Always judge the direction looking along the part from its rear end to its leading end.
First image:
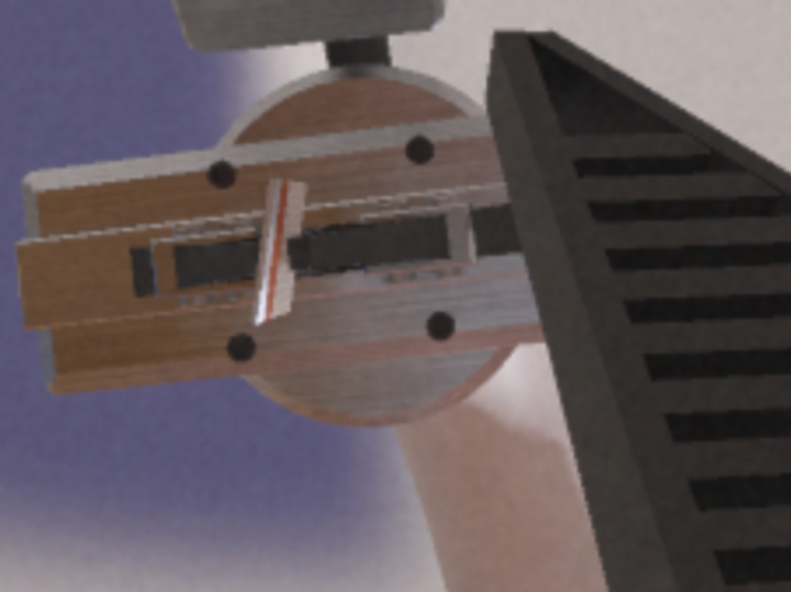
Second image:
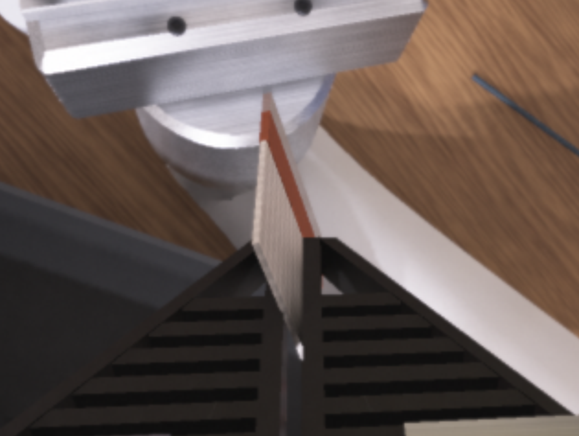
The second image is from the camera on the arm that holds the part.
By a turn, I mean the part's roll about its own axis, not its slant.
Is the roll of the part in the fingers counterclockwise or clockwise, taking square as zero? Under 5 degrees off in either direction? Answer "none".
counterclockwise
